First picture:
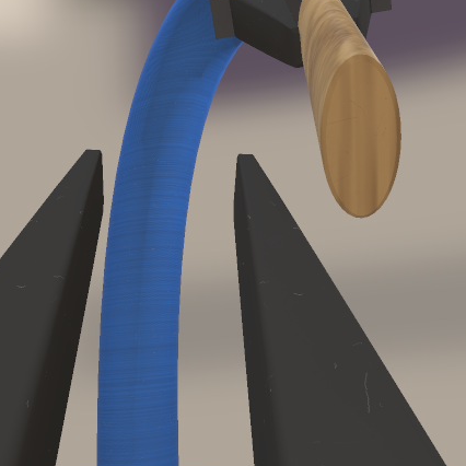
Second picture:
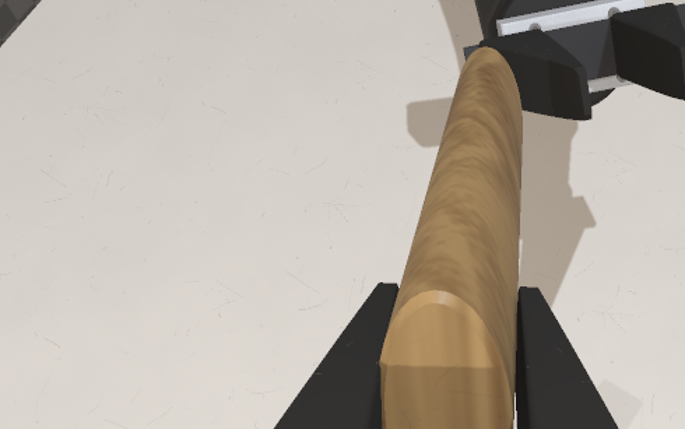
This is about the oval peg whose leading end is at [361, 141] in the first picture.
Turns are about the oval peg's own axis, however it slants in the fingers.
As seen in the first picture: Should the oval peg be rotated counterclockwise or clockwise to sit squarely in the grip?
Counterclockwise
